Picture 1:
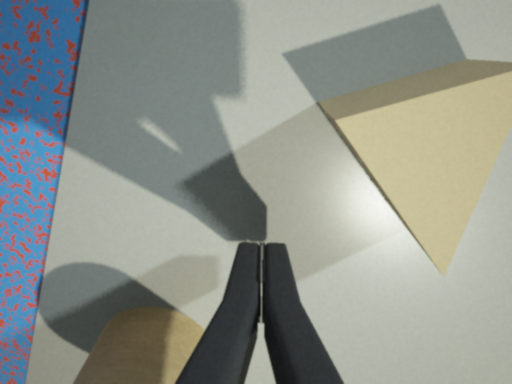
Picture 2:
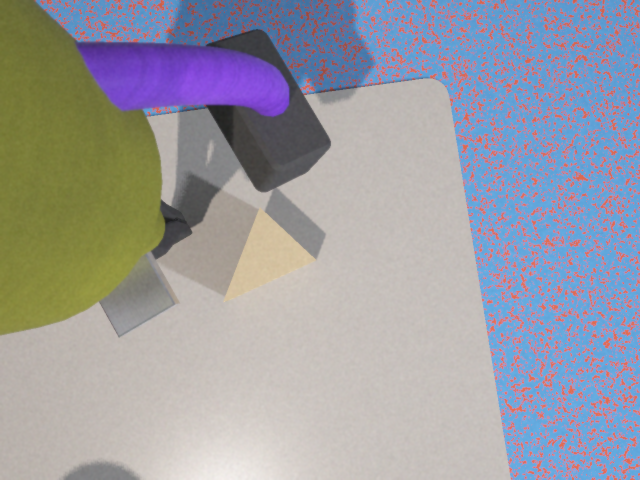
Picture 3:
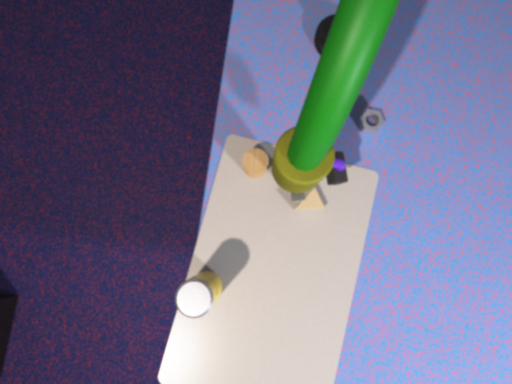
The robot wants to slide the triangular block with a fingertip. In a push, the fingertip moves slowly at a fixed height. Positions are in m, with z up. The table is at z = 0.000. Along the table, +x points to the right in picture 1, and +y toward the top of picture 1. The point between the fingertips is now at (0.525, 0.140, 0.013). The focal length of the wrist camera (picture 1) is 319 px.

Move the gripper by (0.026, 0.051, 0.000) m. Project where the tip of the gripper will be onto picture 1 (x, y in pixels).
(377, 80)

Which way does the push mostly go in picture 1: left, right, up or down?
up

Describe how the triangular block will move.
It slides, and turns clockwise by about 45° (seen from above).

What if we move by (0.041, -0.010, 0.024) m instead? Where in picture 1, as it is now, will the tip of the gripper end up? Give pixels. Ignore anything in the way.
(432, 363)

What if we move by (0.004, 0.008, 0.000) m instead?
(276, 239)

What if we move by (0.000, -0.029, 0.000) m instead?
(261, 332)

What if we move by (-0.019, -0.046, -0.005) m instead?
(208, 355)
